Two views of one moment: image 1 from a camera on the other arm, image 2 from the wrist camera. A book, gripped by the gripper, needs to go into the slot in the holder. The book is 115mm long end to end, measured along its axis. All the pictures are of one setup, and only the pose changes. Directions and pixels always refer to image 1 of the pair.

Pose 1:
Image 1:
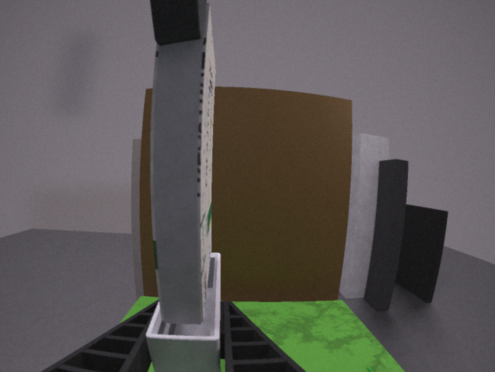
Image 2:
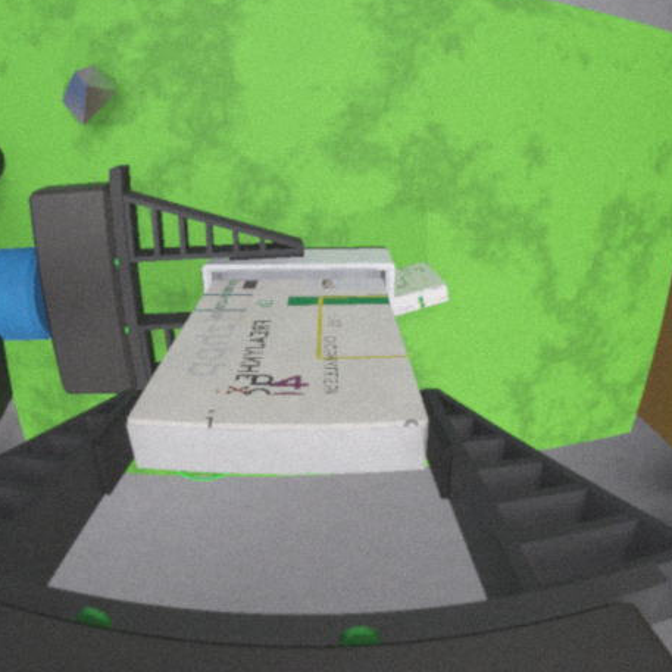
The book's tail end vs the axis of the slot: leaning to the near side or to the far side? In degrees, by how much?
0°
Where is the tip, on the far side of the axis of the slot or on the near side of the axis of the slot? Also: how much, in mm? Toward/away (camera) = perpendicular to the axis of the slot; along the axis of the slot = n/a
0.0 mm
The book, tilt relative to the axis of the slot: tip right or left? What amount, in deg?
0°
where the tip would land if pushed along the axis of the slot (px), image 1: (192, 283)

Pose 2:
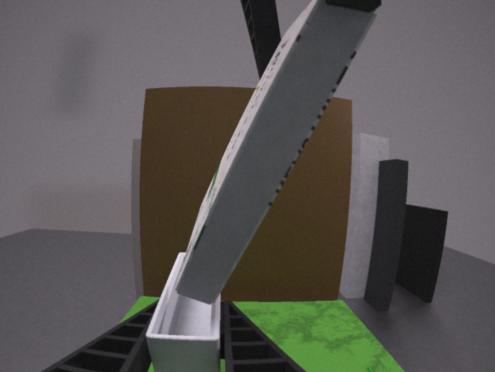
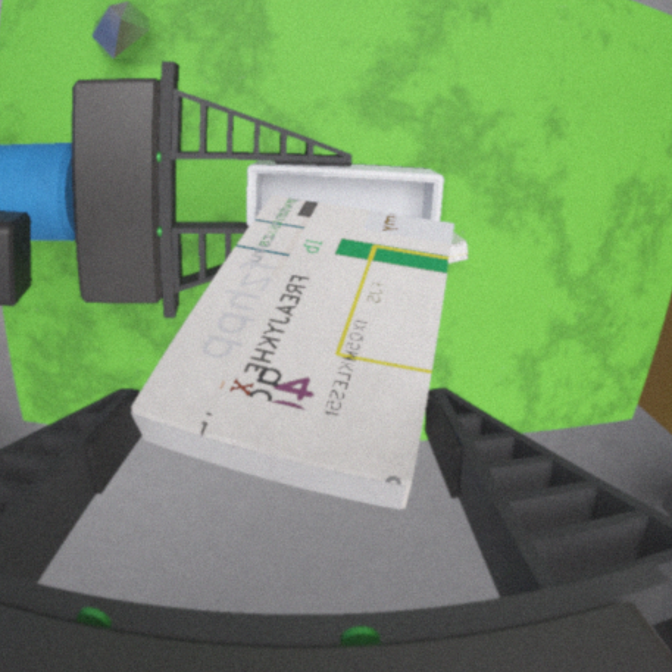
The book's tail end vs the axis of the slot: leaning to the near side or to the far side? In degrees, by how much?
18° to the near side
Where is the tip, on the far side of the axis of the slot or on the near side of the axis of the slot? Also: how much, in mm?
5.4 mm to the far side
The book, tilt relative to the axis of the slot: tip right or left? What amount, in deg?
21° left
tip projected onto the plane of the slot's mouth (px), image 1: (205, 278)

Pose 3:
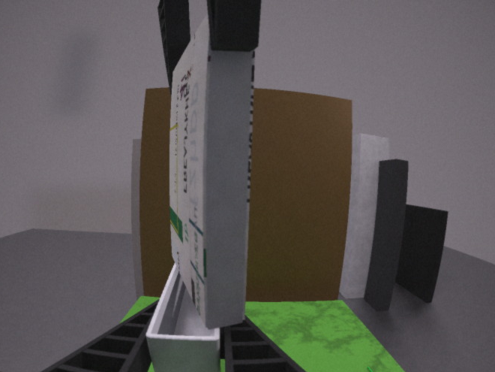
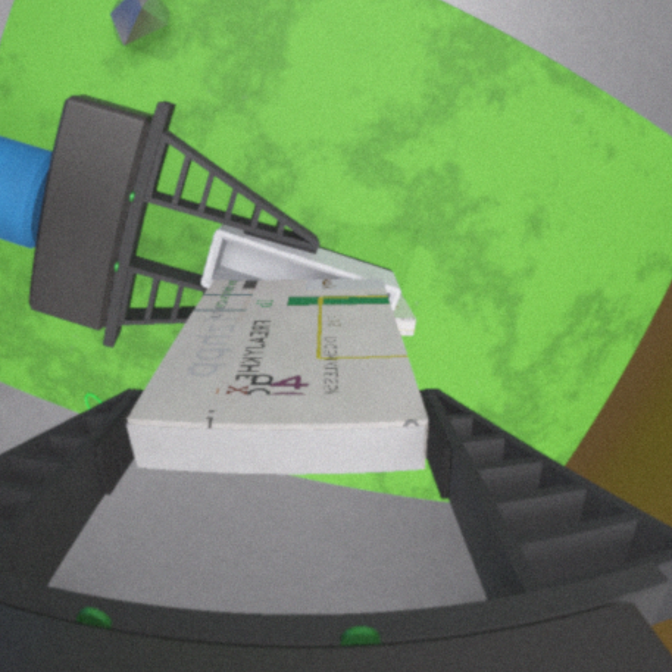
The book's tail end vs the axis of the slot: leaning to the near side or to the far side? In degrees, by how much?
0°
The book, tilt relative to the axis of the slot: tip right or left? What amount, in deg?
0°
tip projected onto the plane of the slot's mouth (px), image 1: (199, 283)

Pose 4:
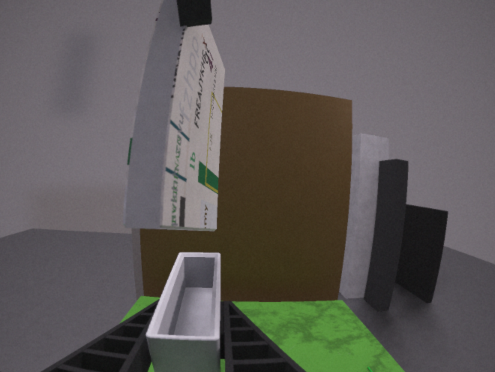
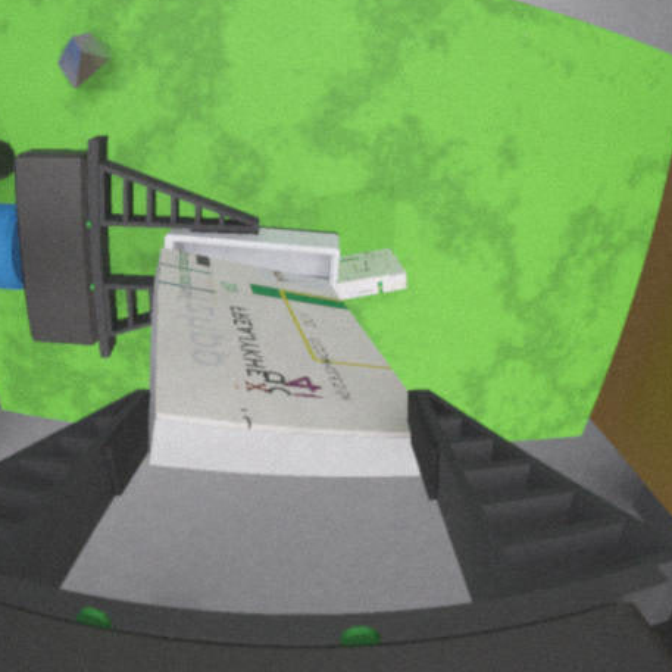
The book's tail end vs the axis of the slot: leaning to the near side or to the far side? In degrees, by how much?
16° to the far side
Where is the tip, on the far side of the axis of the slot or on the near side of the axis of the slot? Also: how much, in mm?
1.7 mm to the far side
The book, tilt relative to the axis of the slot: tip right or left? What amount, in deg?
3° left
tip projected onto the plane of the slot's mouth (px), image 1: (184, 282)

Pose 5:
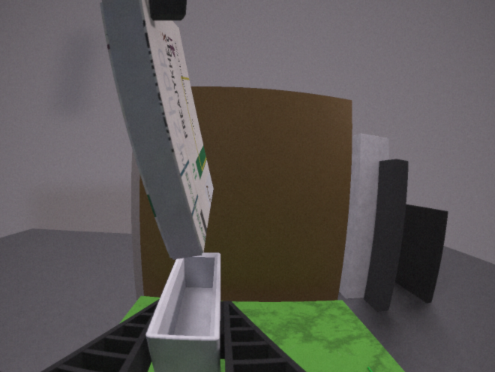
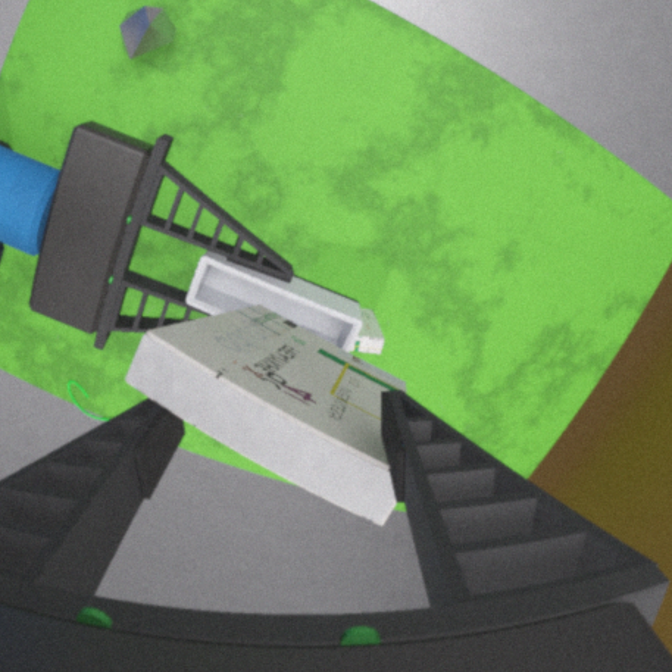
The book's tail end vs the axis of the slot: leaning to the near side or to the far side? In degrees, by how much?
13° to the near side
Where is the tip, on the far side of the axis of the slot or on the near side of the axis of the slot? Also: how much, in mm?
28.2 mm to the far side
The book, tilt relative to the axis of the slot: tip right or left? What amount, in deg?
14° right
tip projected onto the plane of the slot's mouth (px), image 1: (197, 261)

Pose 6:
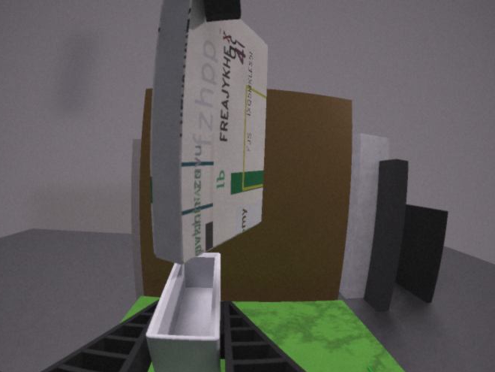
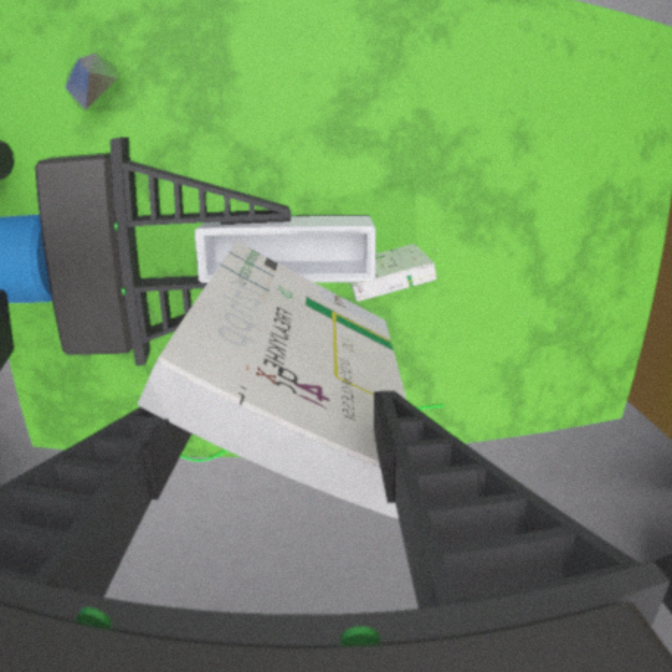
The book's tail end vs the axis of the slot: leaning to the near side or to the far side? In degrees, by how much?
0°
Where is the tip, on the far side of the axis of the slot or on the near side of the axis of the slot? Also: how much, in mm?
9.1 mm to the far side
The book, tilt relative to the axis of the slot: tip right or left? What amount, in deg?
0°
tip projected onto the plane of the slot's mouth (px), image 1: (218, 275)
